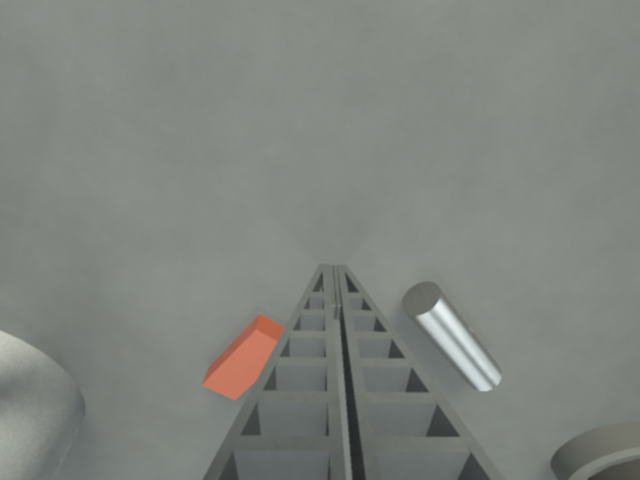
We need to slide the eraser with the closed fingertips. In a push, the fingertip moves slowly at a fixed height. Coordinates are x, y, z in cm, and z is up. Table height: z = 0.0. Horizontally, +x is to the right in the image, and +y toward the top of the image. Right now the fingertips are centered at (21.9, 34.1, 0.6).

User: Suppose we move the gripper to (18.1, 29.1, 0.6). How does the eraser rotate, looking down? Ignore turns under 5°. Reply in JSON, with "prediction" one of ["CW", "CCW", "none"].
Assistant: {"prediction": "none"}
